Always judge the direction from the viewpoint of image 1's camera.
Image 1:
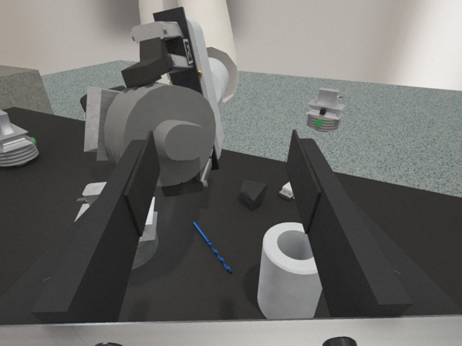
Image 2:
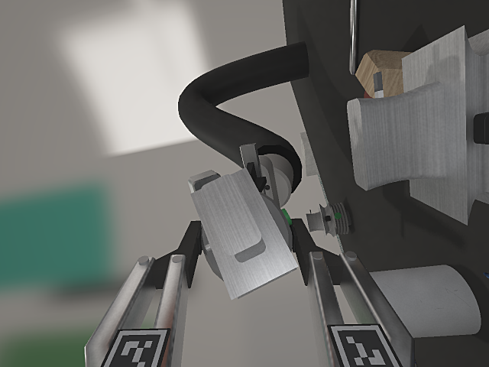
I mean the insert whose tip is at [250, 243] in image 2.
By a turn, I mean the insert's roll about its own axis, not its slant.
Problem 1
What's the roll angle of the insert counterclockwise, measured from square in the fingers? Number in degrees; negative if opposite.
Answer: -23.4
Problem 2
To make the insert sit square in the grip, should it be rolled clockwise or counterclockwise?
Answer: Counterclockwise
